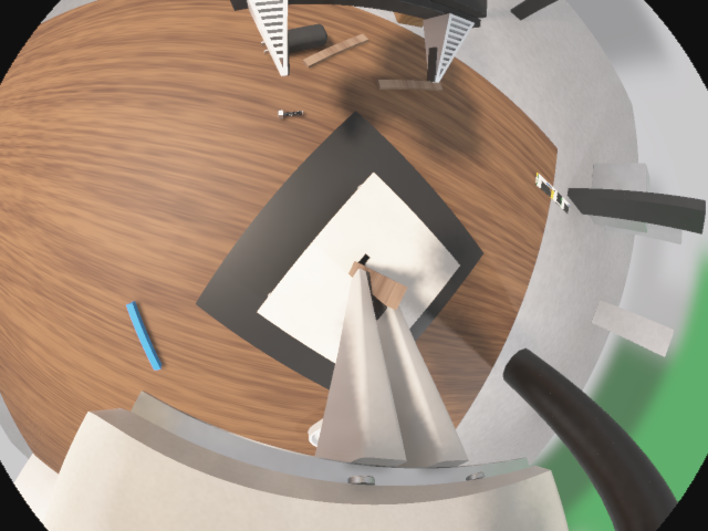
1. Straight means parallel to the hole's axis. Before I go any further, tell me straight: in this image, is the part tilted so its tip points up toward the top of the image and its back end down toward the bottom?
No

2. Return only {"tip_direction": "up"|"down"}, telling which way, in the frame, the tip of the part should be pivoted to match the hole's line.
{"tip_direction": "up"}

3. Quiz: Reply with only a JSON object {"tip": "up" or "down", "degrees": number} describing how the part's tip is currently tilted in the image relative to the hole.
{"tip": "down", "degrees": 4.3}

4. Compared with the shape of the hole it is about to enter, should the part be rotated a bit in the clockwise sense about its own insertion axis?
Yes

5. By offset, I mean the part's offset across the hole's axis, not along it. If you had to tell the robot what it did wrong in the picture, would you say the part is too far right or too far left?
I'd say it's too far left.

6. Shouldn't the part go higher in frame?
Yes

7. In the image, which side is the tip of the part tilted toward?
Right

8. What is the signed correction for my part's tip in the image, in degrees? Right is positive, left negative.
-2.2°

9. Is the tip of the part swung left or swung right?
It's swung right.
